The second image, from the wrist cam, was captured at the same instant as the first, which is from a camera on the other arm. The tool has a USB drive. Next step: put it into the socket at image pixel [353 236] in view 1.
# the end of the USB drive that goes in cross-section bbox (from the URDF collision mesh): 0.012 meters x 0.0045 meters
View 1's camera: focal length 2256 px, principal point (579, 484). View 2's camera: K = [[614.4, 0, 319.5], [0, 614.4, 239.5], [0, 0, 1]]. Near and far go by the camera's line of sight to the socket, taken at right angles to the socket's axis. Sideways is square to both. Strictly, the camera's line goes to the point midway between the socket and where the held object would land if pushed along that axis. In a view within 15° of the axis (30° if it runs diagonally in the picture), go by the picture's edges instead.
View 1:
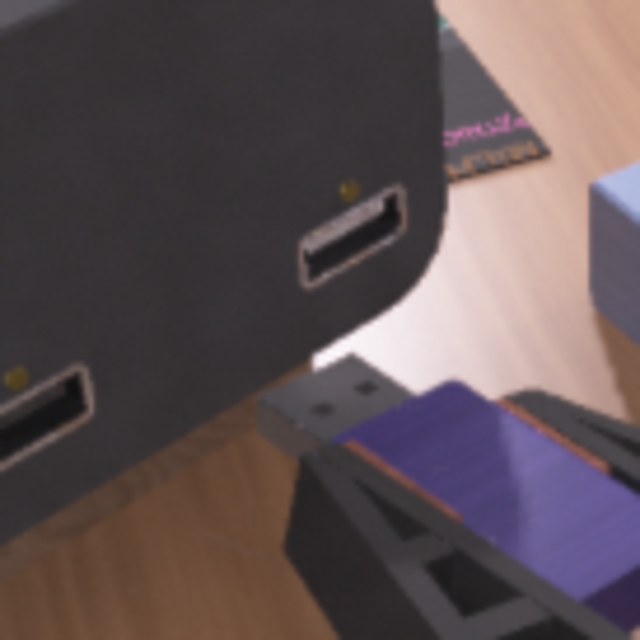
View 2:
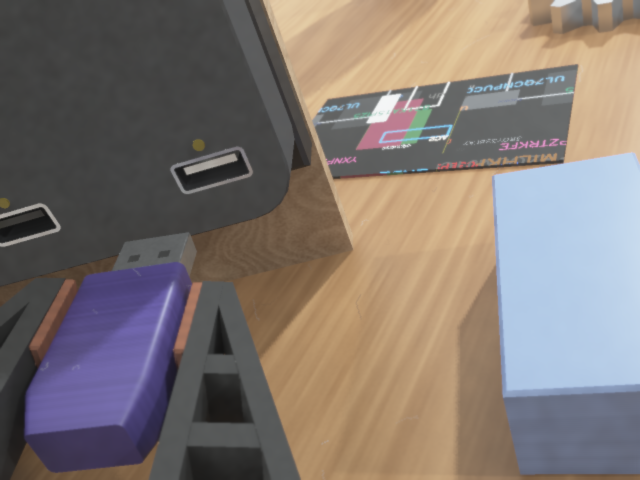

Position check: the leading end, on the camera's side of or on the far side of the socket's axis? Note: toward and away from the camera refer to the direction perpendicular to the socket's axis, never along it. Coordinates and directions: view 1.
Camera's side
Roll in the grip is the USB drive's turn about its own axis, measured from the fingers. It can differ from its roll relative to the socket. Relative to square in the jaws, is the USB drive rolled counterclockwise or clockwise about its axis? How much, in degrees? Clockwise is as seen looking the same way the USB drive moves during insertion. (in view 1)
Counterclockwise, 12 degrees
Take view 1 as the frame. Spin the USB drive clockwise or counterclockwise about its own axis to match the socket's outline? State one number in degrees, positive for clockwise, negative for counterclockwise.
-7
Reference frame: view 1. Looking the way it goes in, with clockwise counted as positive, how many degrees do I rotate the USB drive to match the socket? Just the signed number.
-7
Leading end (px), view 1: (304, 391)
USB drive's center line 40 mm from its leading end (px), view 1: (607, 600)
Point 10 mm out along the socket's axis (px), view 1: (423, 279)
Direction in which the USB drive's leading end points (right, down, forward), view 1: [-0.72, -0.47, 0.52]
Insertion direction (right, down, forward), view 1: [-0.72, -0.47, 0.52]
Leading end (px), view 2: (161, 246)
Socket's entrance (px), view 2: (211, 170)
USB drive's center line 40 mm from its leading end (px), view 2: (88, 439)
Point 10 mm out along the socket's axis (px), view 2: (201, 201)
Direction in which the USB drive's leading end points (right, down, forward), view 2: [0.01, -0.59, 0.81]
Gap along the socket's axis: 6.1 mm
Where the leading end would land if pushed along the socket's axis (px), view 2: (168, 226)
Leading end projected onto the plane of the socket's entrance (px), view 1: (263, 362)
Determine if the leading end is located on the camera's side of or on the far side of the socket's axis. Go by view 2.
Far side
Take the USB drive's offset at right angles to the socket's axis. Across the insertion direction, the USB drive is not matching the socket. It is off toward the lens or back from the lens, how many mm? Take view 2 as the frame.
Back from the lens, 14.5 mm.
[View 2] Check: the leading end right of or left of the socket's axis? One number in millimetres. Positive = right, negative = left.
-3.8
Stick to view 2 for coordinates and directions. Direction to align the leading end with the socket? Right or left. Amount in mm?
Right, 3.8 mm
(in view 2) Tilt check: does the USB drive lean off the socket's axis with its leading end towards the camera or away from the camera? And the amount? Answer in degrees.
0 degrees
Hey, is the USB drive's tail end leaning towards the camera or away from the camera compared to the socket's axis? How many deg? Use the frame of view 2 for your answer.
0 degrees
